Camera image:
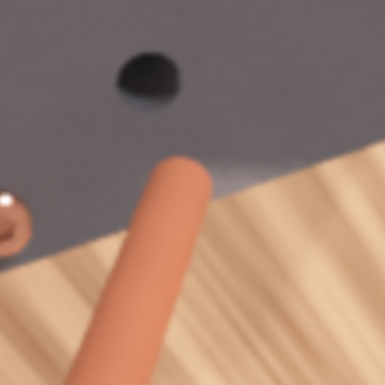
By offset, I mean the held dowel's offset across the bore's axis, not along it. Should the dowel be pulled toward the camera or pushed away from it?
pulled
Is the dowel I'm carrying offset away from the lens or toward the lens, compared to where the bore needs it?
It's offset away from the lens.
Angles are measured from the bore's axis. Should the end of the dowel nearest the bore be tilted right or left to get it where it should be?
left
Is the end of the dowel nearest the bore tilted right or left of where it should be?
right
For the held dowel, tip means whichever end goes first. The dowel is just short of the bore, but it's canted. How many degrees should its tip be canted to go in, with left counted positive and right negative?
+17.5°
